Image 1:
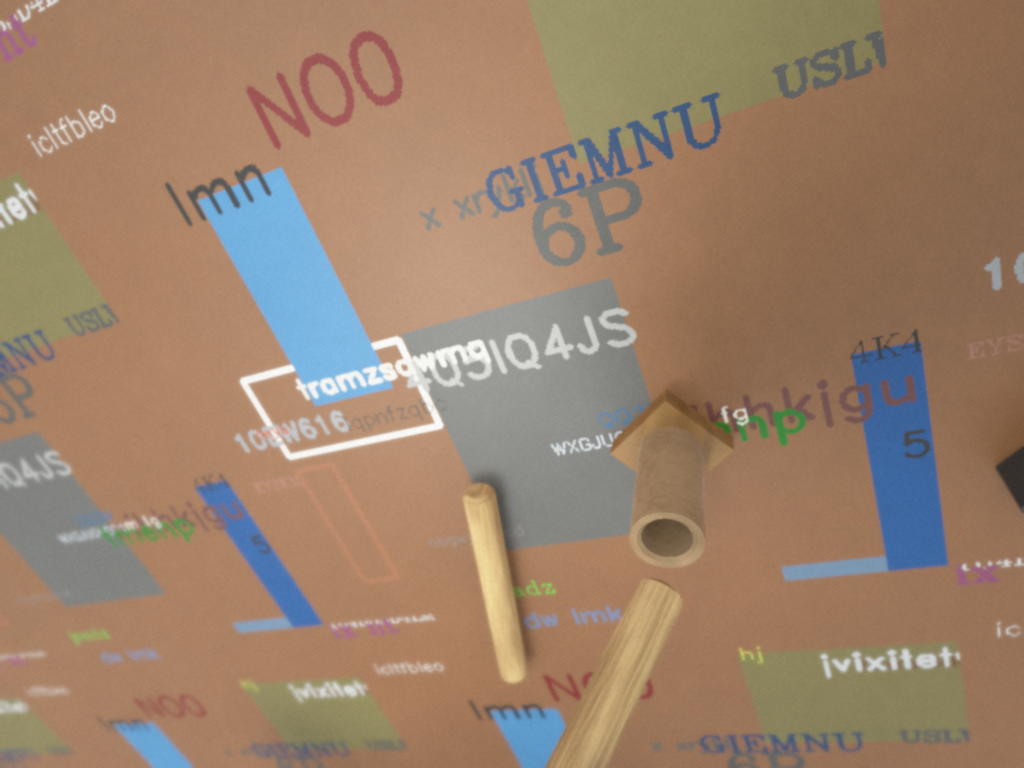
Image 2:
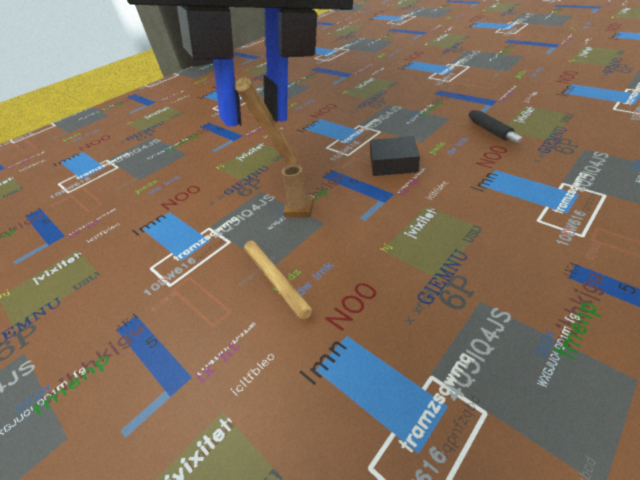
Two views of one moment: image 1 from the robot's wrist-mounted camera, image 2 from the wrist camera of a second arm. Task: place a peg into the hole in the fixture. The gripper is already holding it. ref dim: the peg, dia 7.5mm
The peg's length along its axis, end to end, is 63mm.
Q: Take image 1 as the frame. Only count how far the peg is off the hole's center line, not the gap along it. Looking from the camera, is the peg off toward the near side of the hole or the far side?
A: Far side
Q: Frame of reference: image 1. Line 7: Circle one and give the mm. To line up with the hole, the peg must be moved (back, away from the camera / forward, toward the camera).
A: Forward, toward the camera, 2.9 mm
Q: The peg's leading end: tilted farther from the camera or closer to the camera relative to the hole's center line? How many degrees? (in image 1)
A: closer, 18°
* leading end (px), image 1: (663, 589)
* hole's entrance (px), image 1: (666, 540)
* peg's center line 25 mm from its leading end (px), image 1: (592, 733)
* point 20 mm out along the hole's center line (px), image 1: (662, 636)
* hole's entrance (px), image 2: (291, 170)
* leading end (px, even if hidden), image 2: (291, 160)
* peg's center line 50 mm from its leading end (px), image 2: (255, 103)
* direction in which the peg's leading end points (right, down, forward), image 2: [0.26, 0.32, 0.91]
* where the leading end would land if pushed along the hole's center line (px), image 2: (293, 172)
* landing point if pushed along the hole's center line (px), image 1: (665, 553)
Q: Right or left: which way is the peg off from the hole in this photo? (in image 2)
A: It's off to the right.
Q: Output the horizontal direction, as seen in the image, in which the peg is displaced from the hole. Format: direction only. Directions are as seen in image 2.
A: right
